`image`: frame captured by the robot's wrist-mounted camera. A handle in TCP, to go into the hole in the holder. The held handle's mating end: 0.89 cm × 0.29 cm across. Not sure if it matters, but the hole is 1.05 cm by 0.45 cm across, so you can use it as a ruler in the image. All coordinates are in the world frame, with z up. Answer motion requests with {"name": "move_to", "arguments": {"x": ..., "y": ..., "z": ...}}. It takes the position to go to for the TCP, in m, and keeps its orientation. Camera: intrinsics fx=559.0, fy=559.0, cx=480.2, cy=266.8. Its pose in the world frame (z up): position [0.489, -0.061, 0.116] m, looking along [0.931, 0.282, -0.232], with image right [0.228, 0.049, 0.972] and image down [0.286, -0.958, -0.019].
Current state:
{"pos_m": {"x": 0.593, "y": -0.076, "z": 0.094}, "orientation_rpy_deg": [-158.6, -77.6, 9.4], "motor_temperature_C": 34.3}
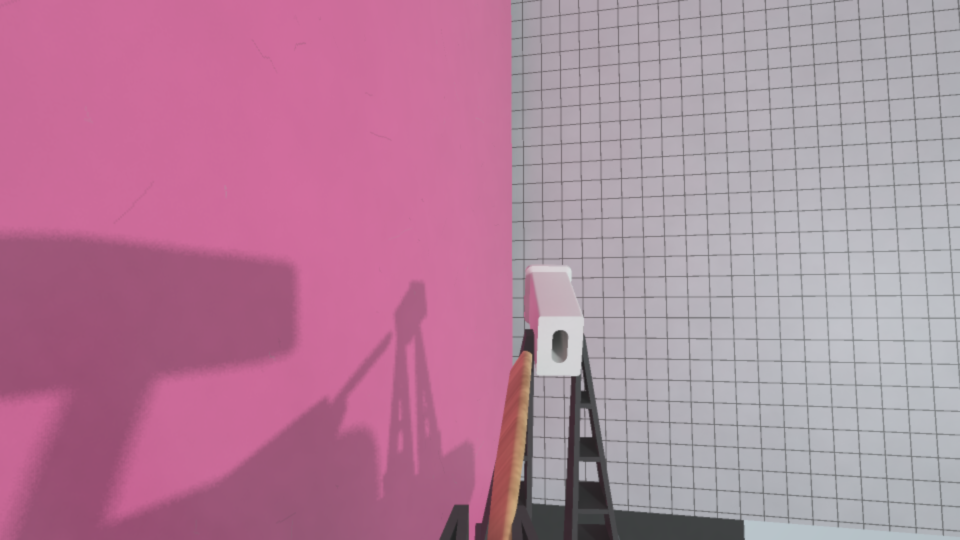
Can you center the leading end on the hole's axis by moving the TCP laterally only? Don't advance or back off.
{"name": "move_to", "arguments": {"x": 0.593, "y": -0.073, "z": 0.105}}
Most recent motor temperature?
34.3 C
